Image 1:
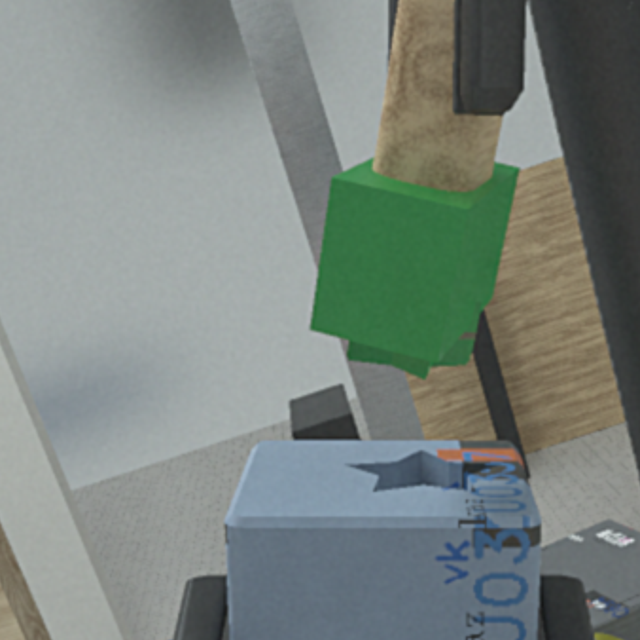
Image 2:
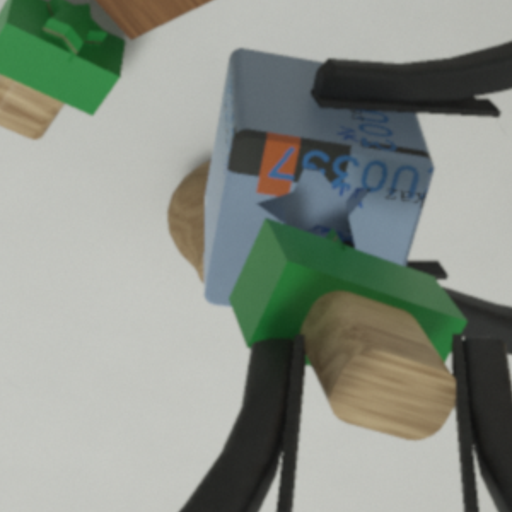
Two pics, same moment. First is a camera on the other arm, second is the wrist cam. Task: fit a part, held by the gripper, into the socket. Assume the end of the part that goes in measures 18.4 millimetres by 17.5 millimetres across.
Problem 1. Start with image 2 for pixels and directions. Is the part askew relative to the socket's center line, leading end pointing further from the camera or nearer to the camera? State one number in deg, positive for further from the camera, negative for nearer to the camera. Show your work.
Leading end at (325, 273)
30 mm back along its center line: (367, 348)
If it were straight, that would be at (340, 371)
The difference has a component of 16.9 px nearer to the camera
At about 4.65 px/mm, that's 16.9 / 4.65 = 3.6 mm
Its tail end leans asin(3.6 / 30) = 7° that way, so its leading end points further from the camera
=> 7
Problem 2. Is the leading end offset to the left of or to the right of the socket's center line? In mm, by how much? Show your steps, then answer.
Leading end at (325, 273), socket at (316, 212)
Gap along the axis ≈ 17.0 mm
Pushed straight in, it lands at (318, 226)
Its miss has a component of 0.3 px to the right
Scale that way ≈ 4.99 px/mm
Offset = 0.3 / 4.99 = 0.1 mm
=> Right, 0.1 mm
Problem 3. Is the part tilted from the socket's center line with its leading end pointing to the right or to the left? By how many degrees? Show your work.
Leading end at (325, 273)
30 mm back along its center line: (367, 348)
If it were straight, that would be at (340, 371)
The difference has a component of 30.5 px to the right
At about 5.94 px/mm, that's 30.5 / 5.94 = 5.1 mm
Its tail end leans asin(5.1 / 30) = 10° that way, so its leading end points to the left
=> Left, 10 deg
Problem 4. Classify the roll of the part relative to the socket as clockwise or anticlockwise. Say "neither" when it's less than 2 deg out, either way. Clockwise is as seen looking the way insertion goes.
Clockwise
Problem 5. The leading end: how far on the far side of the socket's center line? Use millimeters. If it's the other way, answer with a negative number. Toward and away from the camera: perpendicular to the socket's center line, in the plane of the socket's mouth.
3.5
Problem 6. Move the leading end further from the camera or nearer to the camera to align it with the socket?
Nearer
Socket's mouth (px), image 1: (422, 471)
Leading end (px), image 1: (400, 355)
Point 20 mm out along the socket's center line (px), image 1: (424, 332)
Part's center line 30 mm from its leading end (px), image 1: (441, 131)
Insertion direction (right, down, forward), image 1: [0.00, 0.93, 0.36]
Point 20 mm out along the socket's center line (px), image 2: (324, 267)
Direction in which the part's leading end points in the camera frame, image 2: [-0.27, -0.45, 0.85]
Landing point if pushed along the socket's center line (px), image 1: (400, 474)
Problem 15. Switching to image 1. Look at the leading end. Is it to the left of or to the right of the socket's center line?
Left
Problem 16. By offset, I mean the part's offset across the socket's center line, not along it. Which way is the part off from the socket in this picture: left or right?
left
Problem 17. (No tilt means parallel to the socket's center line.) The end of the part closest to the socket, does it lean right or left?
It leans left.
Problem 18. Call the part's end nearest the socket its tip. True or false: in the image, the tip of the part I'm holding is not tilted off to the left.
False
